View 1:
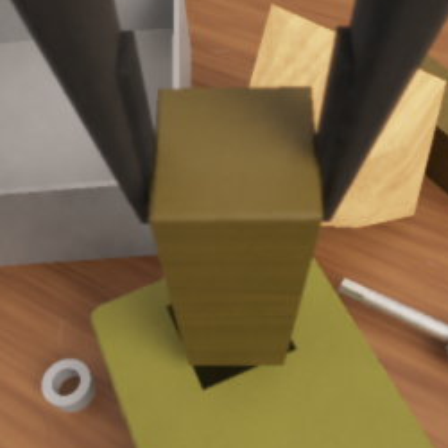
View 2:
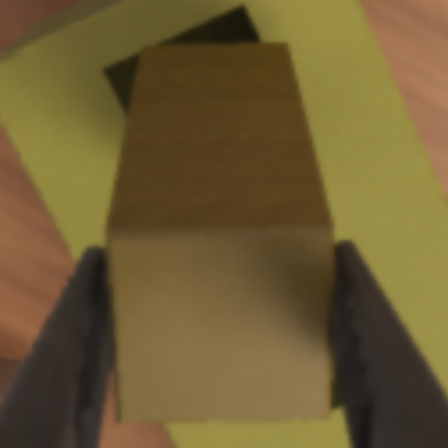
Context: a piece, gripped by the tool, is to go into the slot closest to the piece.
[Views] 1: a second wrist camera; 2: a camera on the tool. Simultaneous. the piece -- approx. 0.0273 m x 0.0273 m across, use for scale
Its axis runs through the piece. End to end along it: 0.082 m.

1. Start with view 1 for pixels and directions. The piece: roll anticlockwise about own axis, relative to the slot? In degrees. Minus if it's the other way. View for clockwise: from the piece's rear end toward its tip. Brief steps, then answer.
Across its tip, its midline runs from (192, 322) to (279, 322)
Matched to the slot, that would run from (196, 339) to (274, 305)
So it's rolled about 24° clockwise
Answer: -24
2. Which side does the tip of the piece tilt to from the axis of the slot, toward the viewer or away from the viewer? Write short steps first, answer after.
If it were straight, the piece would be seen about 26° from end-on
It's seen about 21° from end-on
Its rear end leans 26 - 21 = 5° toward the viewer, so its tip points away from the viewer
Answer: Away
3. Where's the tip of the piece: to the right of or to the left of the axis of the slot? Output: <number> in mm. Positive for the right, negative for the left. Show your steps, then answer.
Tip at (235, 322), slot at (229, 327)
Gap along the axis ≈ 3.5 mm
Pushed straight in, it lands at (236, 327)
Its miss has a component of 6.8 px to the right
Scale that way ≈ 3.28 px/mm
Offset = 6.8 / 3.28 = 2.1 mm
Answer: 2.1
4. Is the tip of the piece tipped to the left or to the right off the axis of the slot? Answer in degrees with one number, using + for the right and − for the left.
-2
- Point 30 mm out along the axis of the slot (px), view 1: (223, 277)
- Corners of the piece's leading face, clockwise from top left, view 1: (193, 283), (277, 283), (280, 364), (191, 364)
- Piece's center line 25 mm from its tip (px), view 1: (235, 287)
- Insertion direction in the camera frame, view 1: [0.08, 0.49, 0.87]
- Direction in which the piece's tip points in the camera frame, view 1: [0.04, 0.41, 0.91]
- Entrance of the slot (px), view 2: (206, 106)
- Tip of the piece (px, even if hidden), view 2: (216, 110)
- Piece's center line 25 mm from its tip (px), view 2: (217, 159)
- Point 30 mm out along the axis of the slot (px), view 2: (197, 149)
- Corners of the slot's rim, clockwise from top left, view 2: (101, 69), (244, 3), (309, 142), (170, 203)
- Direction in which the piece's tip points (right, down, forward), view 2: [0.00, -0.36, 0.93]
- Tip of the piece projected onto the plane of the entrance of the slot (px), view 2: (217, 106)
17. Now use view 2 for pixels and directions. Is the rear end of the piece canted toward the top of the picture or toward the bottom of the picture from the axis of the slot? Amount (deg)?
5° down
